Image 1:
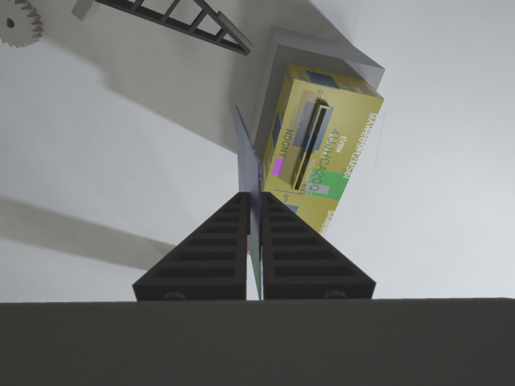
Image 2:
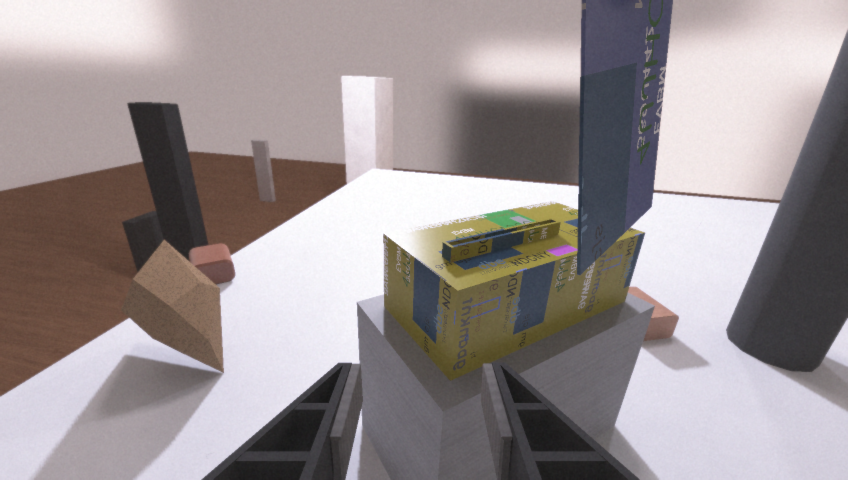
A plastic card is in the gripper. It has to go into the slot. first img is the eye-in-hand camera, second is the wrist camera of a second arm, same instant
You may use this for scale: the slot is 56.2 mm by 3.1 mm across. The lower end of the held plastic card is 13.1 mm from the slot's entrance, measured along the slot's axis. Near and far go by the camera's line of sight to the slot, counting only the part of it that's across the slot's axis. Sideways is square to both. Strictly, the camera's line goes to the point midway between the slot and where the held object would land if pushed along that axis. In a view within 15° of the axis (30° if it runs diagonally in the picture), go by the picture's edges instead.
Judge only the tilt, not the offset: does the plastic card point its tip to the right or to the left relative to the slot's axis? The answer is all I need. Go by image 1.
Left
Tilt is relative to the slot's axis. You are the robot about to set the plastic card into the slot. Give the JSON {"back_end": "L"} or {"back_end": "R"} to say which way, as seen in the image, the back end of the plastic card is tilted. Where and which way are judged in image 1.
{"back_end": "R"}
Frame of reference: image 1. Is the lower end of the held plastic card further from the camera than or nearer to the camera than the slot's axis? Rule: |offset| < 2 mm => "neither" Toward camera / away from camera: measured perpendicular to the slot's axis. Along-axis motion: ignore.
Nearer
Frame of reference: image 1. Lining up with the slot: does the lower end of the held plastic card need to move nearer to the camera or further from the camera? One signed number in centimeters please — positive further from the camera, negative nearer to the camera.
1.16
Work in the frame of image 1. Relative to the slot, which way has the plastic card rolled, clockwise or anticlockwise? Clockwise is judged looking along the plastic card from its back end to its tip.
Anticlockwise
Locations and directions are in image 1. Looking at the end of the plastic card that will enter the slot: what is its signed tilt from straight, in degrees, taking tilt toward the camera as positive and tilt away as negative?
-7°
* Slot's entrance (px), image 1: (309, 152)
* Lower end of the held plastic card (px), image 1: (238, 154)
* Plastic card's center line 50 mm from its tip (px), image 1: (248, 193)
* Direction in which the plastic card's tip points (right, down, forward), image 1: [-0.14, -0.44, 0.89]
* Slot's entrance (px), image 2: (506, 231)
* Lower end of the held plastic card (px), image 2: (619, 236)
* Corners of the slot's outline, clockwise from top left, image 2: (447, 242), (551, 219), (556, 221), (452, 245)
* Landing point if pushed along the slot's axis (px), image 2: (609, 274)
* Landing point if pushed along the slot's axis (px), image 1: (238, 144)
